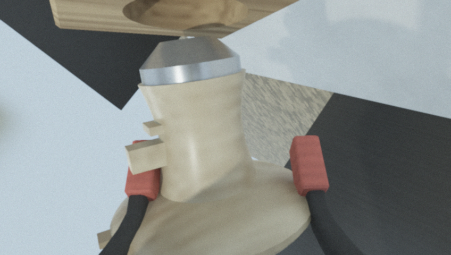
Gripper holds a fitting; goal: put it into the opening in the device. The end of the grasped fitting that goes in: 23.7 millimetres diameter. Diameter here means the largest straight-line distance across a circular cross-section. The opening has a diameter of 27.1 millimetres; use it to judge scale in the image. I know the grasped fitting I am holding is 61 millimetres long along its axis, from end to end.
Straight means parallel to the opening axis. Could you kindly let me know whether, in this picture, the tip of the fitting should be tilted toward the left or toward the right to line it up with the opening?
The tip should be tilted toward the right.
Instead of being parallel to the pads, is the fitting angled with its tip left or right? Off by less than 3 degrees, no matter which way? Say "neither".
left
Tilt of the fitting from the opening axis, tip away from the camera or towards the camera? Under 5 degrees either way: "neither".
towards
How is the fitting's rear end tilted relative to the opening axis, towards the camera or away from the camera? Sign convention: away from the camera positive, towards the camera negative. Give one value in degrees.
10
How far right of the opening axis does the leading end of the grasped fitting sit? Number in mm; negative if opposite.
0
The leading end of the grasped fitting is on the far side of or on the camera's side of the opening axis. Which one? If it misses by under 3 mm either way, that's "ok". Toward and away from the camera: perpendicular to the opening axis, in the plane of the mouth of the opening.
far side
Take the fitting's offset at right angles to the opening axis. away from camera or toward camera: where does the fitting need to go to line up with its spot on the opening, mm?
toward camera, 5 mm
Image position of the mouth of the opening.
(187,14)
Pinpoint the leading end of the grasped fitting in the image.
(186,39)
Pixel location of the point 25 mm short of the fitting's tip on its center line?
(202,140)
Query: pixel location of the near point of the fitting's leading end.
(187,38)
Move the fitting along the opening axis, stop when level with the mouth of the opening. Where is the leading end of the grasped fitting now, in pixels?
(186,20)
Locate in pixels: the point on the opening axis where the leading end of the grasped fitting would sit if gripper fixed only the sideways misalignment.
(187,34)
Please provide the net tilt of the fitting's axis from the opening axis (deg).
12 degrees
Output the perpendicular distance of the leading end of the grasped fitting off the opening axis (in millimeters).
5 mm
